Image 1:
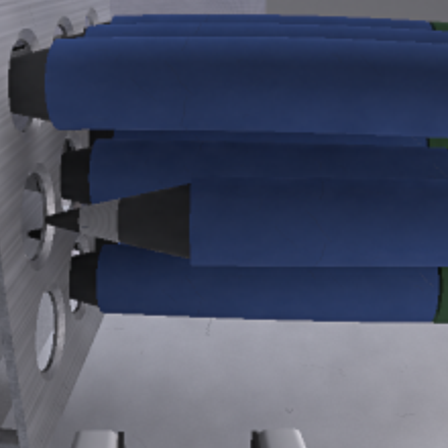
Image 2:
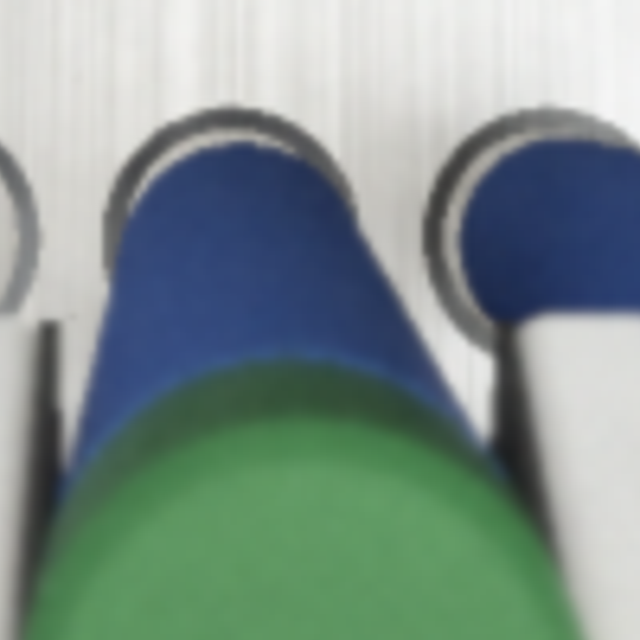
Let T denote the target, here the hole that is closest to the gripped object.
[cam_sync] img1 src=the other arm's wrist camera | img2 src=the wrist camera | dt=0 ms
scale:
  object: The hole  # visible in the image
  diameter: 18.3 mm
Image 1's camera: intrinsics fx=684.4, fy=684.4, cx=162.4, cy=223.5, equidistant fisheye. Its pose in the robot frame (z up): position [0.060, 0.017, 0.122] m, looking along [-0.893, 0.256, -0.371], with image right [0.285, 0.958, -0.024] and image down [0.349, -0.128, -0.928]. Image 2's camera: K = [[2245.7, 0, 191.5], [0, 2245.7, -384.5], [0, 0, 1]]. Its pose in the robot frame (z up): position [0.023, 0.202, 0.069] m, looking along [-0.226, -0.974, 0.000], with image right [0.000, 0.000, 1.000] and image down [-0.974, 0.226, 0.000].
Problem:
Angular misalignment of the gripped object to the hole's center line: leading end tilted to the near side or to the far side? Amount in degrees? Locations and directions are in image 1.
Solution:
near side, 3 degrees
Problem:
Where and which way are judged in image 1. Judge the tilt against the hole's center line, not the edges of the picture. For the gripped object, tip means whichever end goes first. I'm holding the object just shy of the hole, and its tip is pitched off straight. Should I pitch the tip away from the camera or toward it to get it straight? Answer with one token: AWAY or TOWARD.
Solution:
AWAY
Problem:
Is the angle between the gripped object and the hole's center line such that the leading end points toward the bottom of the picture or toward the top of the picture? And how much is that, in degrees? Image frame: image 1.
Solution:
down, 1 degree
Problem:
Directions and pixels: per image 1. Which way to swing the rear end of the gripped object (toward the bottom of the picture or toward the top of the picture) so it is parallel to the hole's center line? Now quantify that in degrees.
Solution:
down, 1 degree
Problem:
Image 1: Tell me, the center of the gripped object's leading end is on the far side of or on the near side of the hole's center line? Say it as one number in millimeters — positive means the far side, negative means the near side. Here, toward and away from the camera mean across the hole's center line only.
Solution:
-2.0
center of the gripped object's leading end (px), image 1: (46, 220)
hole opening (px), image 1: (39, 216)
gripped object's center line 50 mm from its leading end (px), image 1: (296, 222)
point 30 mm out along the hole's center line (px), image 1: (184, 220)
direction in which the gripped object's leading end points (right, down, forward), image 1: [-1.00, -0.01, 0.08]
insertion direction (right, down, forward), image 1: [-0.99, -0.03, 0.13]
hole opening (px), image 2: (231, 240)
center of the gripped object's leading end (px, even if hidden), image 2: (233, 216)
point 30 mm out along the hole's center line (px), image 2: (238, 272)
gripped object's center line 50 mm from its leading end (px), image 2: (247, 315)
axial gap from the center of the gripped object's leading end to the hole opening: 2.1 mm
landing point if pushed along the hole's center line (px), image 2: (233, 214)
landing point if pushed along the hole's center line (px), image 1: (36, 219)
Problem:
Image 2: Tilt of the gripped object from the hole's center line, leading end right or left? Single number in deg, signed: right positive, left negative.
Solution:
0
